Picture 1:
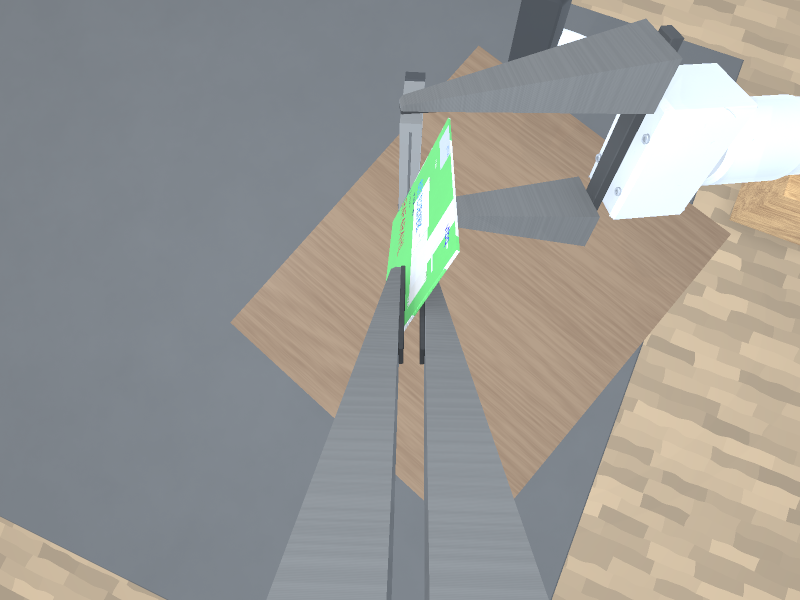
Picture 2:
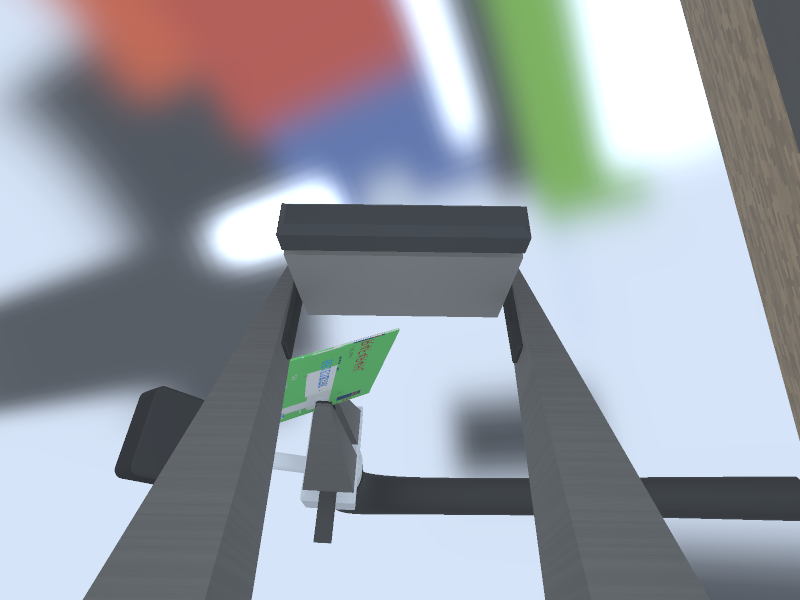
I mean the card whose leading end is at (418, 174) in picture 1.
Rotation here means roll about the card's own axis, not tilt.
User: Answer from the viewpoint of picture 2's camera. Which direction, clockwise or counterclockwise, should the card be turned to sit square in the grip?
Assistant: Clockwise

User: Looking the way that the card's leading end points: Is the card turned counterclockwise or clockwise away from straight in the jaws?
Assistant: Clockwise

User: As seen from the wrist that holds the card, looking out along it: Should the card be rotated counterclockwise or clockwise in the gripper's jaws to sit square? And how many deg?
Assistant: Counterclockwise, 25 degrees

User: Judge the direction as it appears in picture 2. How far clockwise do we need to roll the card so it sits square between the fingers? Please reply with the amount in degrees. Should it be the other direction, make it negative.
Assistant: 25
